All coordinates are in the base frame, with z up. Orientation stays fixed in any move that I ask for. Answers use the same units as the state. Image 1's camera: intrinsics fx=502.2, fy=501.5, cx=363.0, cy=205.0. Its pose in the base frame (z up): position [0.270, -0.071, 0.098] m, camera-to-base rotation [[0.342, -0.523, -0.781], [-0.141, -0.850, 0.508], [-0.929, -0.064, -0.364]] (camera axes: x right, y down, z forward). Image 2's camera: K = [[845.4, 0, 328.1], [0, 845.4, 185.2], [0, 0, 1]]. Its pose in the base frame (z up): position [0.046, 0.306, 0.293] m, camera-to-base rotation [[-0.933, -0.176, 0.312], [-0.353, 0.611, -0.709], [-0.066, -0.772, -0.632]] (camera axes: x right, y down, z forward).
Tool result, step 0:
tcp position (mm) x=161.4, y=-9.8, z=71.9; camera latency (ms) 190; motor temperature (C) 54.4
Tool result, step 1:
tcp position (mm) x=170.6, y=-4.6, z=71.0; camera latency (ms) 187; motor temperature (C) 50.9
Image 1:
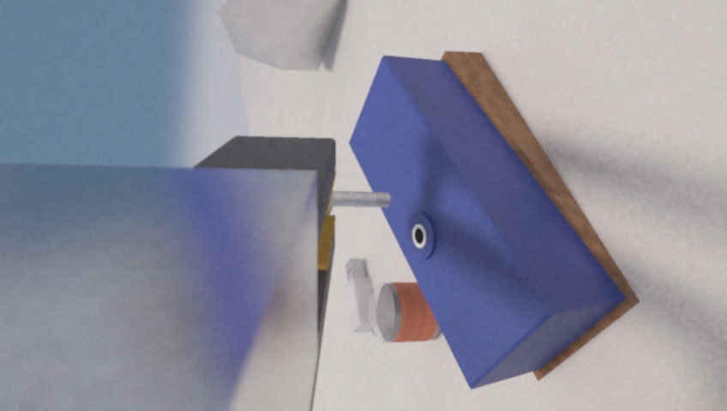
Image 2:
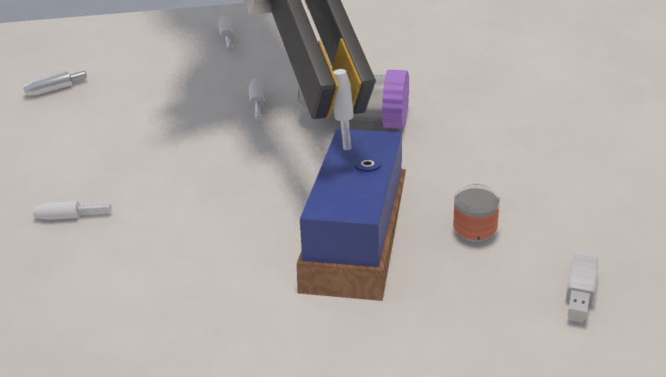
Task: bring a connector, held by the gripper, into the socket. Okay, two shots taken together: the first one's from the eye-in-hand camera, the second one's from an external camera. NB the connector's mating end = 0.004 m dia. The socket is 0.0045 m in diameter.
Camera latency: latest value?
187 ms
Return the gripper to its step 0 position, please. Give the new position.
x=161.4, y=-9.8, z=71.9
